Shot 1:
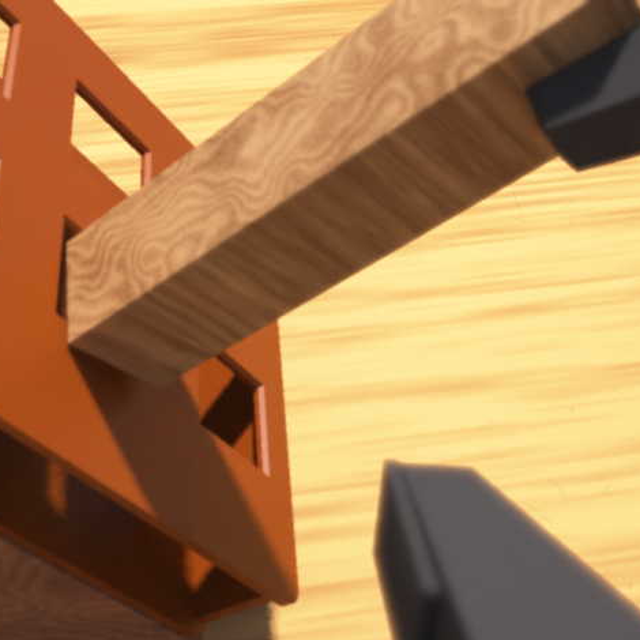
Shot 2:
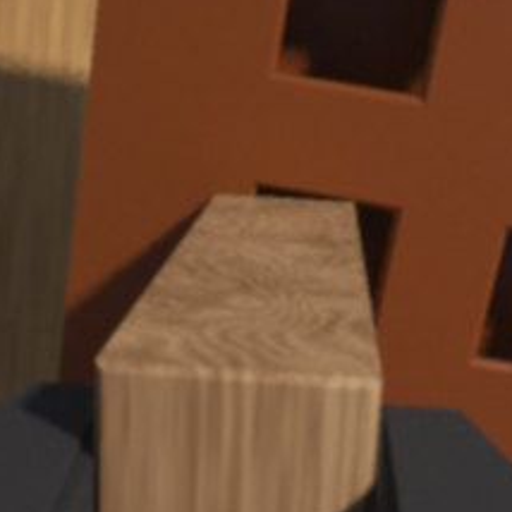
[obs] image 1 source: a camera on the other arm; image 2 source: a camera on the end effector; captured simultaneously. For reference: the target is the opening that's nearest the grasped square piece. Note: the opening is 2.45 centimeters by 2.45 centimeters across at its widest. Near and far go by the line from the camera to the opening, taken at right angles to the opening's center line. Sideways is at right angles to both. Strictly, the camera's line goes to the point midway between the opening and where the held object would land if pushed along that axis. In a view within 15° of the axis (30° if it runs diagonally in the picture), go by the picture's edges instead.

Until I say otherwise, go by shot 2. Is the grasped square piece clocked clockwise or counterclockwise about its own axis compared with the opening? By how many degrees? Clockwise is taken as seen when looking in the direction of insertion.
Counterclockwise, 7 degrees
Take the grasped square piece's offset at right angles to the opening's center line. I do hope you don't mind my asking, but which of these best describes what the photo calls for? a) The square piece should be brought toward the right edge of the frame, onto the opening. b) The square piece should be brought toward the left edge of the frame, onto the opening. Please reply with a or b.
a
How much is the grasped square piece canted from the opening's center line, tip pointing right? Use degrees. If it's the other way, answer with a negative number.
1
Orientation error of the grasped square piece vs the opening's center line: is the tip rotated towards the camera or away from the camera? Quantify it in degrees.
Away, 6 degrees
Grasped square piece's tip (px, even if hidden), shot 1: (110,317)
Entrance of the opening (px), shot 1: (105,298)
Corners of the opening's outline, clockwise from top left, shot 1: (67,220), (145,286), (143,376), (59,311)
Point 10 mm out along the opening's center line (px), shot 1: (143,276)
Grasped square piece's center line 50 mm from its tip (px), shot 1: (311,185)
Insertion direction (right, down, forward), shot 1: [-0.79, 0.37, 0.49]
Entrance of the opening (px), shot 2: (313,266)
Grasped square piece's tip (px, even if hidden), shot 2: (280,265)
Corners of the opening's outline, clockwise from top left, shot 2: (256,188), (395,212), (367,342), (234,319)
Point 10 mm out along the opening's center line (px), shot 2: (312,284)
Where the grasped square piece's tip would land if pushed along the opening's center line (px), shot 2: (281,263)
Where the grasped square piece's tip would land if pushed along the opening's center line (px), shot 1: (105,320)
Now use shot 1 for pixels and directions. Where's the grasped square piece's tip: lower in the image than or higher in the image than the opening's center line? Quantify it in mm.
Lower, 4 mm
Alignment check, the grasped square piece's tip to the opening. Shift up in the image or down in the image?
Up
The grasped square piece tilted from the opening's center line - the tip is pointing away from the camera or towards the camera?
Away
